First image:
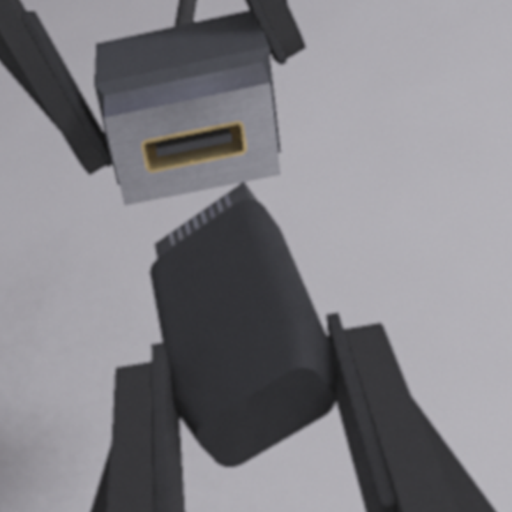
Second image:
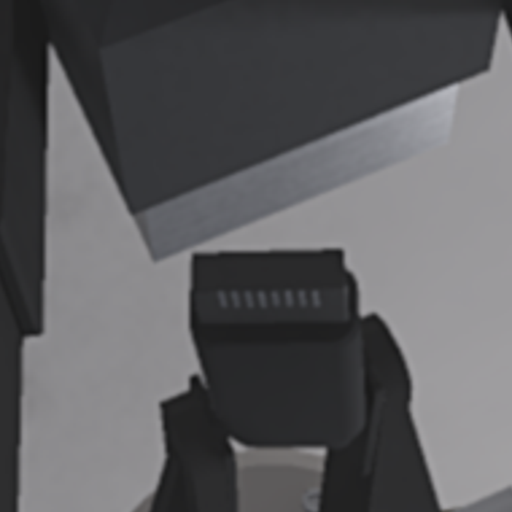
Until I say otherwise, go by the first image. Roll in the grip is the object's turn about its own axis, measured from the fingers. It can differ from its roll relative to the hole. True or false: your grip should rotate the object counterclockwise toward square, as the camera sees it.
False

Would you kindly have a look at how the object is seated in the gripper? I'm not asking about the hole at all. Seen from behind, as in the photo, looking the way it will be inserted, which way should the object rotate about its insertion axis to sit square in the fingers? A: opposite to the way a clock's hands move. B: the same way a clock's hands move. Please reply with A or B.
B

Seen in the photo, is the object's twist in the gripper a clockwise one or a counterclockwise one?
It's a counterclockwise twist.

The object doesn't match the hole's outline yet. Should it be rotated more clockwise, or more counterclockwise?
It should be rotated more clockwise.

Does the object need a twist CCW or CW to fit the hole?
It needs a 24.6° twist CW.

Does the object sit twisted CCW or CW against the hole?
It sits twisted 24.6° CCW.

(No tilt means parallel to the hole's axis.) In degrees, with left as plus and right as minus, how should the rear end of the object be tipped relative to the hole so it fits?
+3.8°

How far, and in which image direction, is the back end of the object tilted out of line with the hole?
3.8° to the right

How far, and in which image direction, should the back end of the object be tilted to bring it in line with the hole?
3.8° to the left
